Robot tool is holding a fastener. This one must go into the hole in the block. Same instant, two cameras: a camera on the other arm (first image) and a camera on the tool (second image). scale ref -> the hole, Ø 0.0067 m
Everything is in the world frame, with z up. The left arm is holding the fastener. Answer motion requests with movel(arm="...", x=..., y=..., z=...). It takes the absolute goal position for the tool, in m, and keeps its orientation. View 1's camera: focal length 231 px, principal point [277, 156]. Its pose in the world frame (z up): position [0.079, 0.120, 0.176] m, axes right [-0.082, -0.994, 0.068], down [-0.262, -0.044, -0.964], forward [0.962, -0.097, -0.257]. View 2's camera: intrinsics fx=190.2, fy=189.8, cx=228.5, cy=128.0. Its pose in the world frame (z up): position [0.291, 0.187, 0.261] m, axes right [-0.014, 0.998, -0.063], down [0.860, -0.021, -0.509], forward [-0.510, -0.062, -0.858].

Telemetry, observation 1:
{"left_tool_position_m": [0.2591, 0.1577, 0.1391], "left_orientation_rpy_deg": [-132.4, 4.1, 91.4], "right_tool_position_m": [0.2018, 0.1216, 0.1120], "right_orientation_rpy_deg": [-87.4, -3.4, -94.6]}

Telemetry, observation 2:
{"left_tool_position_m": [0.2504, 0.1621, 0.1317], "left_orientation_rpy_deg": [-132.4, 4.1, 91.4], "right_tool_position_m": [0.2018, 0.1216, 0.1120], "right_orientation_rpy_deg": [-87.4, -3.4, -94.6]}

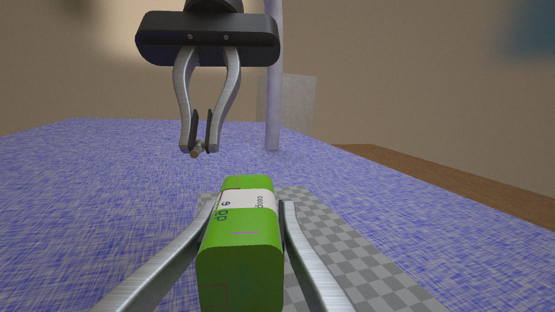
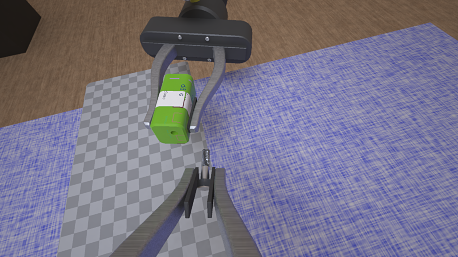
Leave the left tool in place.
movel(arm="left", x=0.2504, y=0.1621, z=0.1317)
